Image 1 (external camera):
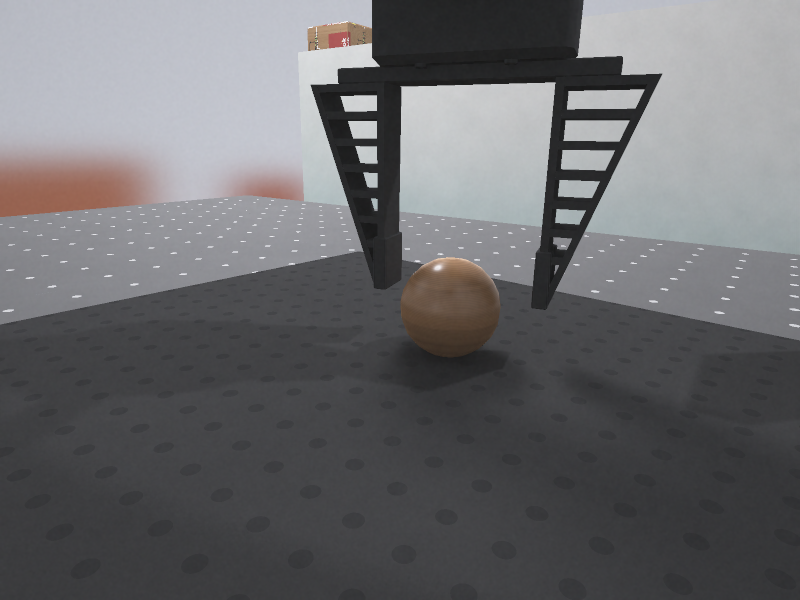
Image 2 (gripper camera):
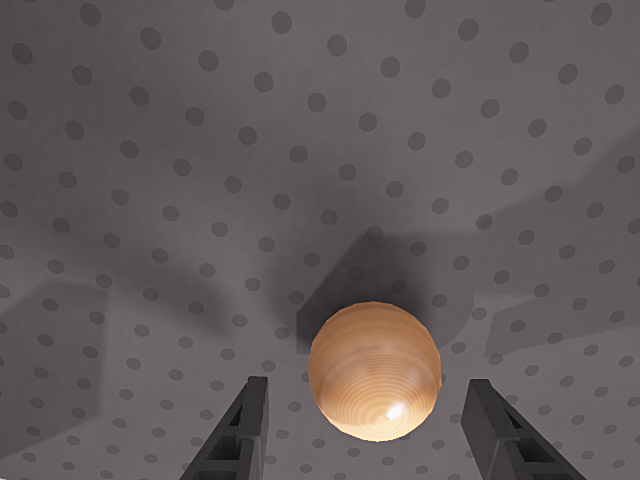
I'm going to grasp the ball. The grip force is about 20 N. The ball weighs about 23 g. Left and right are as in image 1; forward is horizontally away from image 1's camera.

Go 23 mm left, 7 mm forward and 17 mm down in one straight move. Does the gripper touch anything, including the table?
Yes
